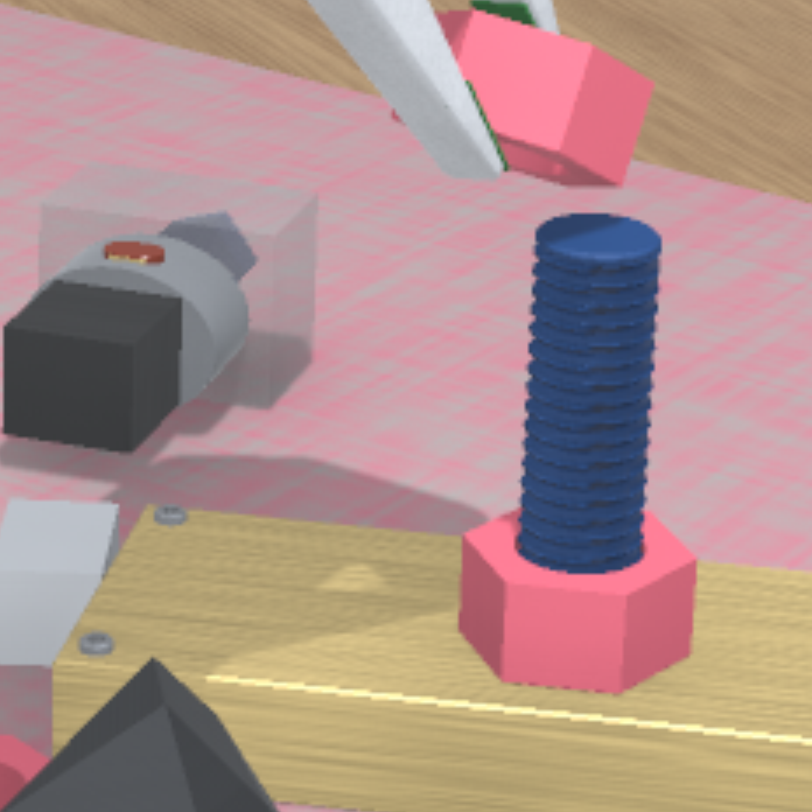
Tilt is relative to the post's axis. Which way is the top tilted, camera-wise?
Away from the camera.

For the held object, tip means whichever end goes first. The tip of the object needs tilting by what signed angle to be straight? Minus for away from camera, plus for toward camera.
-27°

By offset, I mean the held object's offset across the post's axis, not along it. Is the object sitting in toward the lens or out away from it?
out

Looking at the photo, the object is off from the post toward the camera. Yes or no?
No

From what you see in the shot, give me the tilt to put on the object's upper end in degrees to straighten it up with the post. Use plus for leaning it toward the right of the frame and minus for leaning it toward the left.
-14°

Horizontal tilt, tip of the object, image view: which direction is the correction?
Right

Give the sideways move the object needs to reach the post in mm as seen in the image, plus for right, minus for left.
+15 mm
